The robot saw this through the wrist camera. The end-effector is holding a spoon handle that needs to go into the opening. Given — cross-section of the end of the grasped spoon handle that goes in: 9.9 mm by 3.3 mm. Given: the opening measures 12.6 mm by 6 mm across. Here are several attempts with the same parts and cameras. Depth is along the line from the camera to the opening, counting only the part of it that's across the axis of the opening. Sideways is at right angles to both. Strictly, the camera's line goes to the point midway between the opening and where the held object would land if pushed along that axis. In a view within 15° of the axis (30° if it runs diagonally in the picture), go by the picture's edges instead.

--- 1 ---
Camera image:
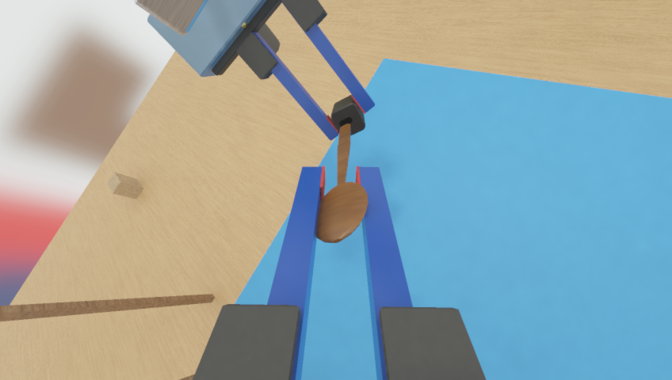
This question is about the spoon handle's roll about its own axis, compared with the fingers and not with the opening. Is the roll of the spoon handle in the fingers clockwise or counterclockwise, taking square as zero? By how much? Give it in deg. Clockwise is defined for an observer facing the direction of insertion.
27.0° counterclockwise
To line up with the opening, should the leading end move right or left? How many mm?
0.2 mm right
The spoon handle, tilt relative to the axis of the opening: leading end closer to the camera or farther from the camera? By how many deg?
0.2° closer
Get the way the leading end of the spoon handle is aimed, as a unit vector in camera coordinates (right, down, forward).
[0.05, -0.54, 0.84]

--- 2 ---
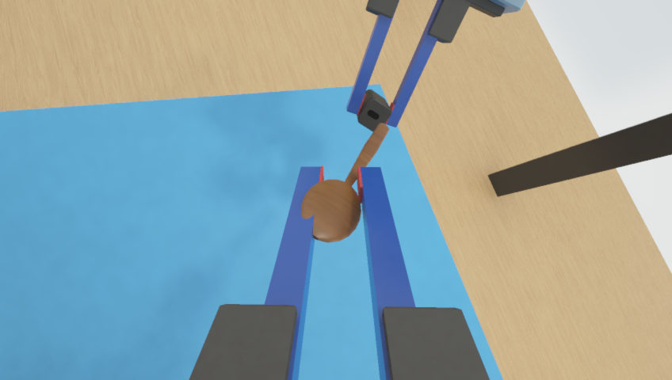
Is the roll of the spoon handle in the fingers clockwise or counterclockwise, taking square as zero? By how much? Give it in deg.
28.2° clockwise
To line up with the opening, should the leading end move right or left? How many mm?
5.9 mm left
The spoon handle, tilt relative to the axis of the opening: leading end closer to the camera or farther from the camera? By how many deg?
10.5° farther
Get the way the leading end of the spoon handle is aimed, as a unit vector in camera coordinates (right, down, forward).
[0.36, -0.52, 0.78]

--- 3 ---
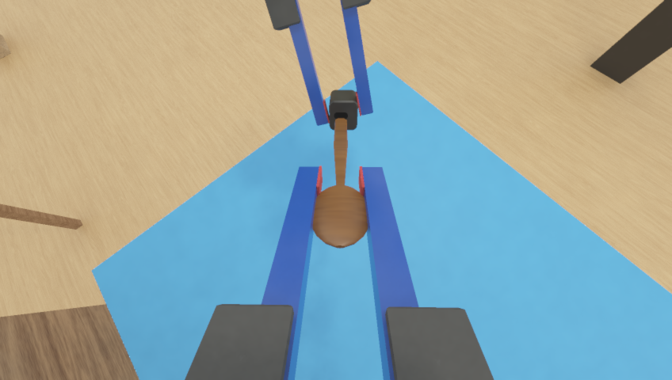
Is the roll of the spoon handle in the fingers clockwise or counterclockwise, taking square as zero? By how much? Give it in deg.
0.0°
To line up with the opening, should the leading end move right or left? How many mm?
0.0 mm
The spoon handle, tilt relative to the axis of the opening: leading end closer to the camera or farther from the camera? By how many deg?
0.0°
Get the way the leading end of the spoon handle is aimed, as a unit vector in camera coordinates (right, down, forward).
[0.02, -0.59, 0.81]

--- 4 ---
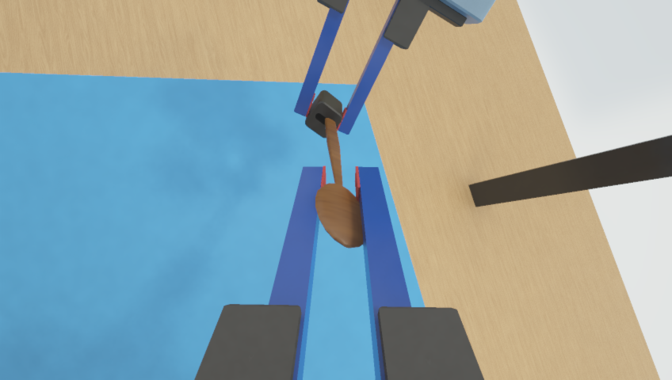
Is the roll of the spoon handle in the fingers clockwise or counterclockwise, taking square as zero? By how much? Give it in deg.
28.5° clockwise
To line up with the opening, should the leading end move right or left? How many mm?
7.0 mm left
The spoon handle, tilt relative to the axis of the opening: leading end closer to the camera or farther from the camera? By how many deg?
1.1° farther
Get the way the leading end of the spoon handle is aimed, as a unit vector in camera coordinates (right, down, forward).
[-0.07, -0.59, 0.81]

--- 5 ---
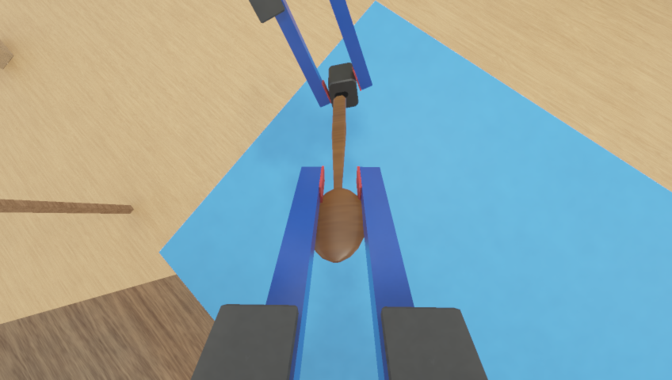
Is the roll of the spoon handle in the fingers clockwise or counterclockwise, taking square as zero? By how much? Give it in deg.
11.3° counterclockwise
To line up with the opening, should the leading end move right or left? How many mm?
1.6 mm right
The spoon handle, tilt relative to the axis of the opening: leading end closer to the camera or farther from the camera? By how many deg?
0.2° closer
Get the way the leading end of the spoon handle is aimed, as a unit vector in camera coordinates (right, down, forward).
[0.02, -0.75, 0.66]

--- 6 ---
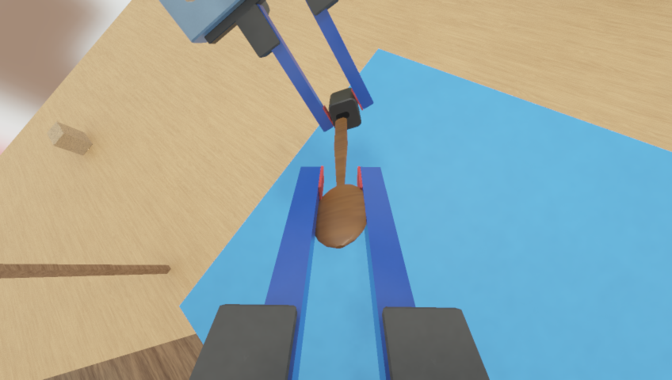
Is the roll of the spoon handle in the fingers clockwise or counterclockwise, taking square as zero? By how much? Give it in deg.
19.1° counterclockwise
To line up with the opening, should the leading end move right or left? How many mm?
1.5 mm right
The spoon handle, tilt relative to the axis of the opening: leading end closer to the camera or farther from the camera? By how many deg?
0.0°
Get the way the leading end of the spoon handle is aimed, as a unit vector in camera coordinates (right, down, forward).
[0.02, -0.59, 0.81]

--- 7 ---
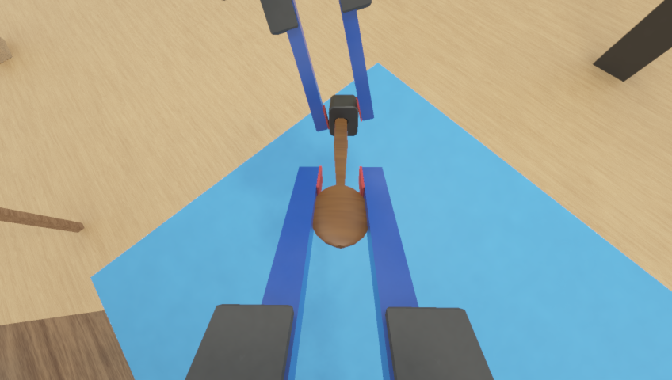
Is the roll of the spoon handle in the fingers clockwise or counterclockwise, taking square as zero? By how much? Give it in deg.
3.0° clockwise
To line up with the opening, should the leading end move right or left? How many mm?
0.1 mm right
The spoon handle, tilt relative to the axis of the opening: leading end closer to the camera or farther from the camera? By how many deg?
0.0°
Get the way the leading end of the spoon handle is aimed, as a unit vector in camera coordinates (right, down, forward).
[0.02, -0.59, 0.81]

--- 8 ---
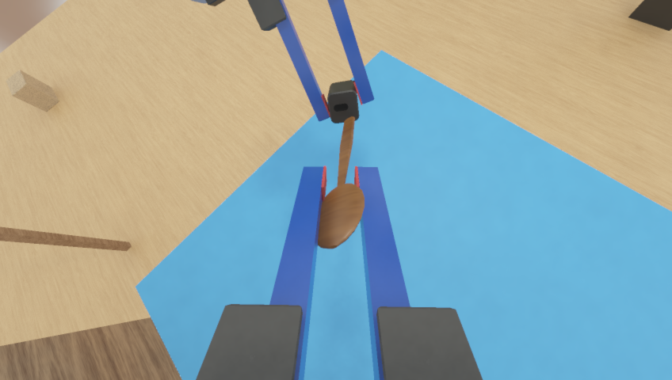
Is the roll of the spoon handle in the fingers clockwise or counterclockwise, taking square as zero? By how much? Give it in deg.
30.8° counterclockwise
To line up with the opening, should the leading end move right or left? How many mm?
7.6 mm left
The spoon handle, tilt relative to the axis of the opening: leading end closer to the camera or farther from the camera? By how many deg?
0.3° closer
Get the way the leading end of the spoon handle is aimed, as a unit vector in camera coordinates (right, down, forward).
[0.09, -0.60, 0.80]
